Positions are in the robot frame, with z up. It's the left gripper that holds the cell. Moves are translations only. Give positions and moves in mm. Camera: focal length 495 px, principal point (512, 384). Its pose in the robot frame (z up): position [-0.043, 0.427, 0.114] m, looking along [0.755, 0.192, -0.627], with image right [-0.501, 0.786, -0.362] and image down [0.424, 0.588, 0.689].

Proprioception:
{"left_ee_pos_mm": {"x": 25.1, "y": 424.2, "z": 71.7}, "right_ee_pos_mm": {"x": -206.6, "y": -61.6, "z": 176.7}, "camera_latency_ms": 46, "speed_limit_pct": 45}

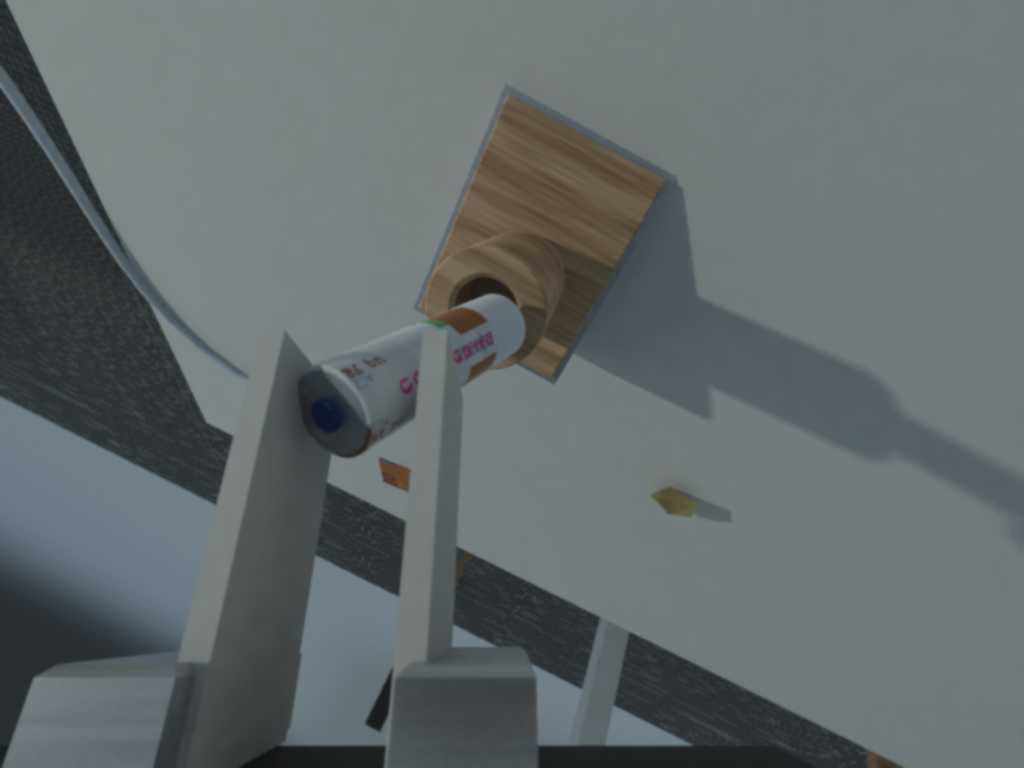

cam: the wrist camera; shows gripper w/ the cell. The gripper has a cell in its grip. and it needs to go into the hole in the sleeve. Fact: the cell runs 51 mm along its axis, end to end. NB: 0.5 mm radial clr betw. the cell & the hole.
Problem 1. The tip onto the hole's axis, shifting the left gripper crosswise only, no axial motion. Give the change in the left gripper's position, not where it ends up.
{"x": 0.9, "y": -4.3, "z": -0.1}

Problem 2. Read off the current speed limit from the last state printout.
45%
